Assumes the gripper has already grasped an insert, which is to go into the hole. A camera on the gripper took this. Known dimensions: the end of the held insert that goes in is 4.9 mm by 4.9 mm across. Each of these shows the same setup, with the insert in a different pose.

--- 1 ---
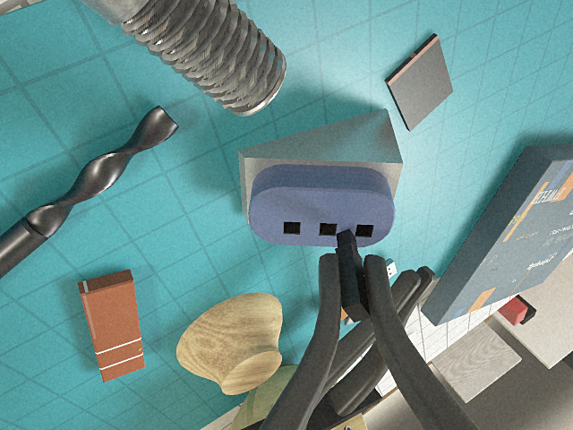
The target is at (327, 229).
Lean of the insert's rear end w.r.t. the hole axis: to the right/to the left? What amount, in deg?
2° right
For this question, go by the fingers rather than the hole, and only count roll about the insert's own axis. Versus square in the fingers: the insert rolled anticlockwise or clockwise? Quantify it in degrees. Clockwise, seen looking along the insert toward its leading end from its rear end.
32° anticlockwise
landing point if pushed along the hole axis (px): (345, 230)
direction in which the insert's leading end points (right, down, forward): [0.01, -0.66, 0.75]

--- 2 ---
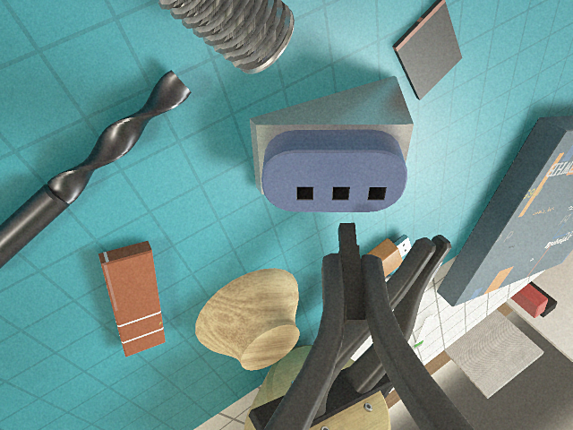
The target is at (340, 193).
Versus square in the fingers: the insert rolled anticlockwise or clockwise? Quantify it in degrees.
1° clockwise
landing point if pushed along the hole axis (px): (343, 201)
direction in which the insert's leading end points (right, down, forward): [-0.01, -0.90, 0.43]

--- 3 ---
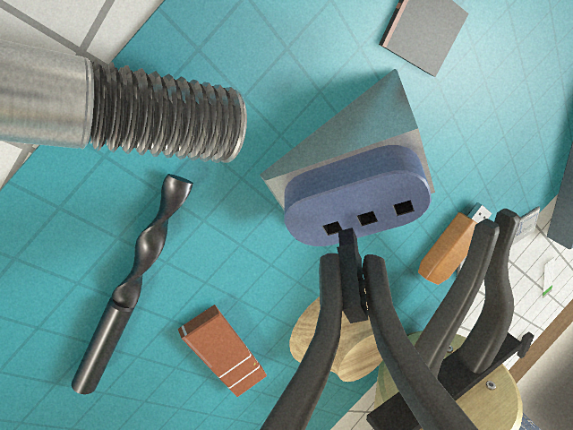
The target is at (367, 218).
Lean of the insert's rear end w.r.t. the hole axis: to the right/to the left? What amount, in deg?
1° left
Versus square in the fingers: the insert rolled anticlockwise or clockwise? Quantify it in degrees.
25° anticlockwise
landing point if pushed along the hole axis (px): (346, 224)
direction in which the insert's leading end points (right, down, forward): [0.04, -0.70, 0.71]

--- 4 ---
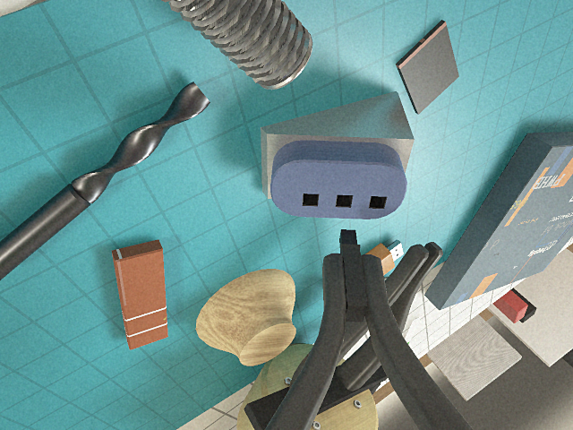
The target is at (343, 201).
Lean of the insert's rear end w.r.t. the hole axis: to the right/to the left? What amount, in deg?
0°
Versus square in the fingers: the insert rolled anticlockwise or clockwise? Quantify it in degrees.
0°
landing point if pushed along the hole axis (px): (343, 201)
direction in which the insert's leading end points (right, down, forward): [0.03, -0.68, 0.73]

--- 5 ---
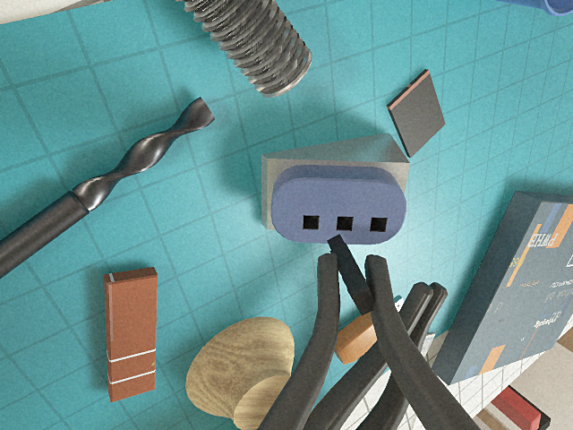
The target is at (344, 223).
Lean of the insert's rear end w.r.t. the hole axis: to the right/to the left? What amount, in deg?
10° right
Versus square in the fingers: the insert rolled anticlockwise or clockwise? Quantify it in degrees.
29° anticlockwise
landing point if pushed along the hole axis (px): (333, 224)
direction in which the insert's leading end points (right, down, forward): [-0.16, -0.48, 0.87]

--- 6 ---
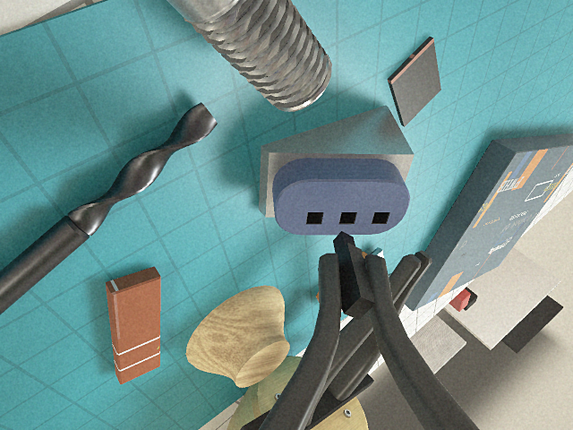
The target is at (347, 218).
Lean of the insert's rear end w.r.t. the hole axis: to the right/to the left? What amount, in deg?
0°
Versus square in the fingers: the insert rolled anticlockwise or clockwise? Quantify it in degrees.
31° clockwise
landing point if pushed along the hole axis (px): (336, 214)
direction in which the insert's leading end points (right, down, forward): [-0.04, -0.58, 0.82]

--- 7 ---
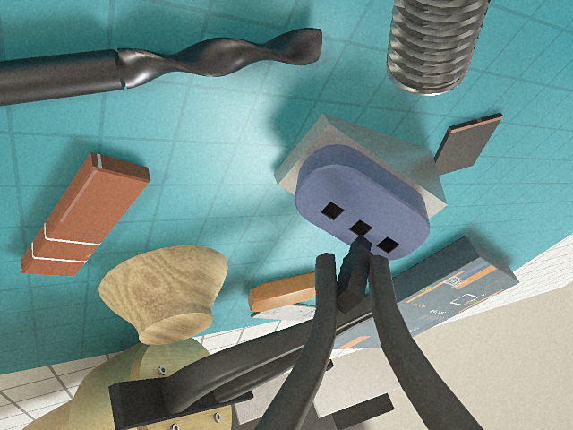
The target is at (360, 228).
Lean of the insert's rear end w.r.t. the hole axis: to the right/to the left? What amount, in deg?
9° left
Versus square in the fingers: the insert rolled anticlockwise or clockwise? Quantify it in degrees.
33° clockwise
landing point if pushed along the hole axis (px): (361, 234)
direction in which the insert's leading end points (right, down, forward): [0.29, -0.46, 0.84]

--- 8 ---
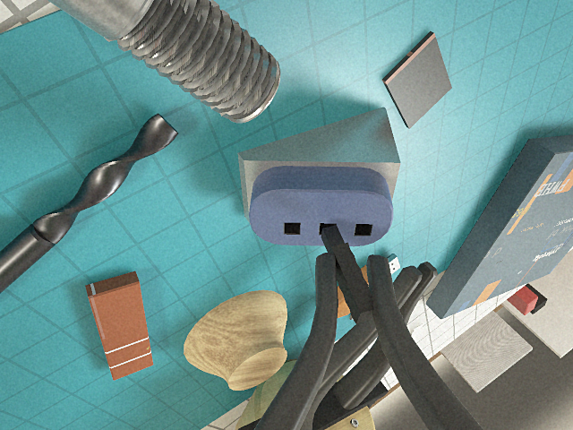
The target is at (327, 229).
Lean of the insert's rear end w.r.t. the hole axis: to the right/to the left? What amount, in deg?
18° right
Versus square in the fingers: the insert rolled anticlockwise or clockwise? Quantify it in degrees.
2° clockwise
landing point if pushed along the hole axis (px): (327, 221)
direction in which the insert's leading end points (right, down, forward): [-0.30, -0.77, 0.57]
